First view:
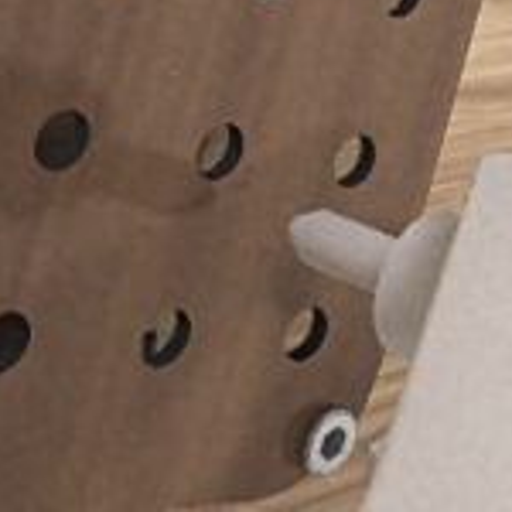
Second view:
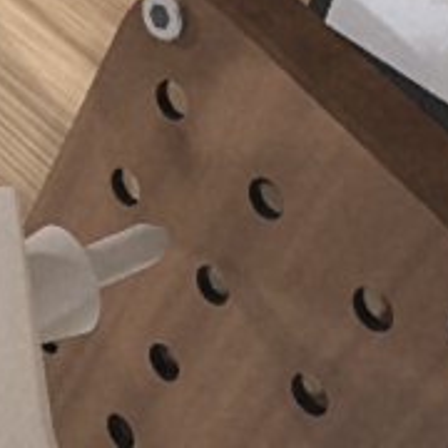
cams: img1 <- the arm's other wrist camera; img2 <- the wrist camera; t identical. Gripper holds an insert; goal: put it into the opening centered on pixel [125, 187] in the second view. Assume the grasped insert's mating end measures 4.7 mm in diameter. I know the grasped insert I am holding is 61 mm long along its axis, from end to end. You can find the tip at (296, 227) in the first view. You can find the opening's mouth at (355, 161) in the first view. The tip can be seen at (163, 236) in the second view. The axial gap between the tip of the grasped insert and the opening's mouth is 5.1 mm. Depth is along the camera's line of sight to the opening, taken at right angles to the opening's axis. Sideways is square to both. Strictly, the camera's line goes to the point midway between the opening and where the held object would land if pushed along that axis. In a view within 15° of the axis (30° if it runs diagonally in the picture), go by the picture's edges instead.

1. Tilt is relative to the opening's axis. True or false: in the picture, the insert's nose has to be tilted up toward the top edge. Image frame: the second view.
True

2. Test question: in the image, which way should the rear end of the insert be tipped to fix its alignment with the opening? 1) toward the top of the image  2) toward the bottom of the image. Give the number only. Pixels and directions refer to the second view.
2
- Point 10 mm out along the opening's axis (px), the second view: (69, 214)

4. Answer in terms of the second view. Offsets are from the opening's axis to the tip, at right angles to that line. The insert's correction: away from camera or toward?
Away from the camera.

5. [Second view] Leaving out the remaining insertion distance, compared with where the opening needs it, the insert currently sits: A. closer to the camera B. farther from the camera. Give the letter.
A
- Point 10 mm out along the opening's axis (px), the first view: (428, 196)

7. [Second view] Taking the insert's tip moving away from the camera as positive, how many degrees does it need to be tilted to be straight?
4°

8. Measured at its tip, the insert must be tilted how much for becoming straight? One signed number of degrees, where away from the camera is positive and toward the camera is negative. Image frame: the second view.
+4°

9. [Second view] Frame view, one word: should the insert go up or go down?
up

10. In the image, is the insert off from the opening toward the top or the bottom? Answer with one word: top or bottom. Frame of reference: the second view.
bottom
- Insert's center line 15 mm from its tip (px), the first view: (425, 283)
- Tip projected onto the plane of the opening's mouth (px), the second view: (191, 221)
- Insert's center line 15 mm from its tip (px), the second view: (65, 279)
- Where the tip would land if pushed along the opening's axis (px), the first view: (260, 208)

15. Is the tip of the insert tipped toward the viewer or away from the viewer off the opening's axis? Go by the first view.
Toward

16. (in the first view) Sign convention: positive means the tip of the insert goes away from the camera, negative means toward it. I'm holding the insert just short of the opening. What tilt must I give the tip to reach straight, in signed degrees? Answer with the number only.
4
